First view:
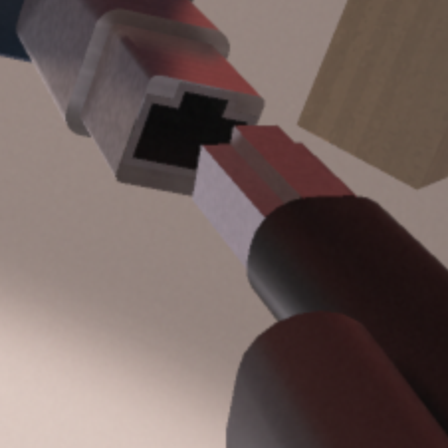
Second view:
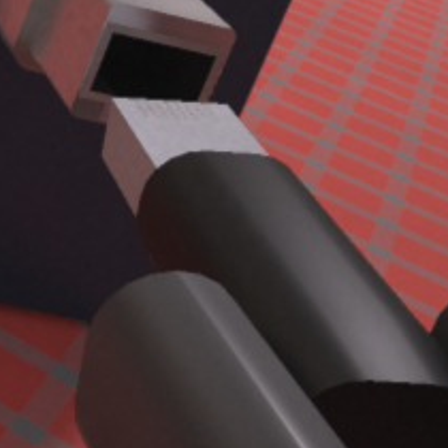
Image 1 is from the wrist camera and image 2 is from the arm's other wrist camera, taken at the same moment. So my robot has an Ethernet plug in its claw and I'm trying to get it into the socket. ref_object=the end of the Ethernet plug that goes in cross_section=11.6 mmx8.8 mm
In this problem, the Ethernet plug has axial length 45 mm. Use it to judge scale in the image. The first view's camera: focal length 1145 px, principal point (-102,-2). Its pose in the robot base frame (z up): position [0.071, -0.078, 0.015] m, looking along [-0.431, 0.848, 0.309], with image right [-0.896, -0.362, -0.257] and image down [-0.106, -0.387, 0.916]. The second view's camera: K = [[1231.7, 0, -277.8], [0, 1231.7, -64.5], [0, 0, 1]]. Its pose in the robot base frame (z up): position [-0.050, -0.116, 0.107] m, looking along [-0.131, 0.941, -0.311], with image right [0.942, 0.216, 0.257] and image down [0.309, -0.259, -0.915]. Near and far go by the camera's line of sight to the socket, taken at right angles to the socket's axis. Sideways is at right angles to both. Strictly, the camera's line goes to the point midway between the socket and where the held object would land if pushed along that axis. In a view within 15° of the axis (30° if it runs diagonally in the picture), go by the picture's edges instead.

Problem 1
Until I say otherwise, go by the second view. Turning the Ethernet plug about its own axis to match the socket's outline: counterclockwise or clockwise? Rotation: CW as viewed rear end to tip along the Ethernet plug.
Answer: Clockwise
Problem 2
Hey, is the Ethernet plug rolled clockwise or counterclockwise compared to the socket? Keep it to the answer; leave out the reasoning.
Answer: Counterclockwise
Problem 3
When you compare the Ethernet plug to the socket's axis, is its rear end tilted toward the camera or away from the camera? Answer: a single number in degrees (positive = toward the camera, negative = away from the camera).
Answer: 3
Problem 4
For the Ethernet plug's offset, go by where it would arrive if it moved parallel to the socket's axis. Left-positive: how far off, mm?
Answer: 2.9 mm
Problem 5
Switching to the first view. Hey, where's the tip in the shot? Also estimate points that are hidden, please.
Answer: (246,169)
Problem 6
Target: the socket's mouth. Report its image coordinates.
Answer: (189,140)
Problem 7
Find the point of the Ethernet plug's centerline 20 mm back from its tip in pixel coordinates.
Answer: (342,276)
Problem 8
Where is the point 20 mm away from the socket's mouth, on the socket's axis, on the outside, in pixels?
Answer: (258,231)
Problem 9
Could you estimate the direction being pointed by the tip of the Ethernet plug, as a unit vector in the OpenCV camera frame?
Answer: [-0.17, -0.35, 0.92]
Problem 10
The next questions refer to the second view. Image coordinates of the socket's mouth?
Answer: (152,73)
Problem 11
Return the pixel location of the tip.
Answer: (162,129)
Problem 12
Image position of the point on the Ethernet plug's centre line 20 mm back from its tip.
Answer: (237,237)
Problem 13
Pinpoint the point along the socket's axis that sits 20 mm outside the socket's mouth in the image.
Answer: (232,166)
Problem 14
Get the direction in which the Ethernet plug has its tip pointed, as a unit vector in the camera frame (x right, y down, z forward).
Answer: [0.02, -0.32, 0.95]
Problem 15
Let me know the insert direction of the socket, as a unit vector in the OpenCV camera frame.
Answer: [-0.04, -0.33, 0.94]
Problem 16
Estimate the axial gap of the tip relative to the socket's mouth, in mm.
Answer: 10.0 mm
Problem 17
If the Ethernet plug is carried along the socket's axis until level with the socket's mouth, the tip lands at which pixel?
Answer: (128,85)
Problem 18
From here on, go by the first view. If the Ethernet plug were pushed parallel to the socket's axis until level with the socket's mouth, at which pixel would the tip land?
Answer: (212,128)
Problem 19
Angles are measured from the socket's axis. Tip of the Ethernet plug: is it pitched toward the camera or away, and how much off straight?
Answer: Toward, 3°
